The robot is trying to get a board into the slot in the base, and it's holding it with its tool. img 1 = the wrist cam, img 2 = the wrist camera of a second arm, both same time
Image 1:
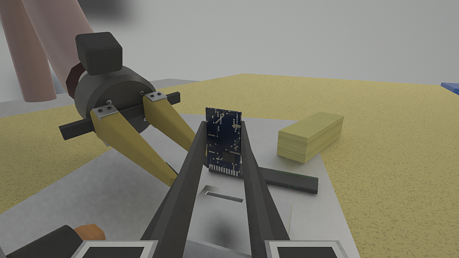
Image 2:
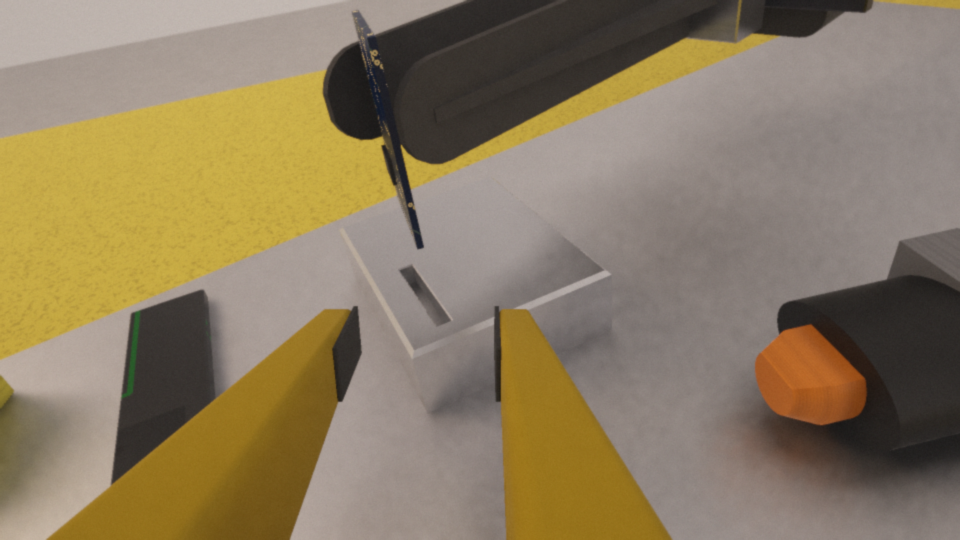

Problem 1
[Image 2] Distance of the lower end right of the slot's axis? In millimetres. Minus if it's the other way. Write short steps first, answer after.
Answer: Lower end at [410, 221], slot at [423, 292]
Gap along the axis ≈ 21.2 mm
Pushed straight in, it lands at [426, 291]
Its miss has a component of 3.5 px right
Scale that way ≈ 3.88 px/mm
Offset = 3.5 / 3.88 = 0.9 mm
So: 0.9

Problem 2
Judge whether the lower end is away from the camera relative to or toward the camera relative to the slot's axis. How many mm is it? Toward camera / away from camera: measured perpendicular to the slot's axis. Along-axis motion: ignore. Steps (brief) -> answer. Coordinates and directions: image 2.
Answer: Image 2: lower end at [410, 221], slot at [423, 292]
Image 1: lower end at [223, 172], slot at [224, 196]
Let g be the gap along the axis, d the offset away from image 2's camera, and s the offset to the right in image 2
s ≈ 0.9 mm
In image 2 it looks 17.2 mm out along the axis: 0.81 g + 0.59 d = 17.2
In image 1 it looks 16.7 mm out along the axis: 0.81 g - 0.33 d - 0.48 s = 16.7
Solving: g = 21.2 mm, d = 0.1 mm
So: 0.1 mm away

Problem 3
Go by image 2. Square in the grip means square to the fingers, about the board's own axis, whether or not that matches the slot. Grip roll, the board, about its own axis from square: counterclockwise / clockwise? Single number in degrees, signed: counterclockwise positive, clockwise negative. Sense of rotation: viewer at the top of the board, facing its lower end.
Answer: -29

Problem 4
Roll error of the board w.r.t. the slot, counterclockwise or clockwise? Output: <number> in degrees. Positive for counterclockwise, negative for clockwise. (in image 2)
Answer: -9
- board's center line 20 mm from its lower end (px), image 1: [223, 146]
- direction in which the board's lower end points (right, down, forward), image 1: [0.00, 0.94, 0.33]
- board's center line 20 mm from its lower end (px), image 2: [391, 144]
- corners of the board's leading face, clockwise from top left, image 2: [397, 198], [403, 197], [424, 248], [417, 250]
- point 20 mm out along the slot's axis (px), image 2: [407, 227]
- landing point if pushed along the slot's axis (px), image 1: [223, 197]
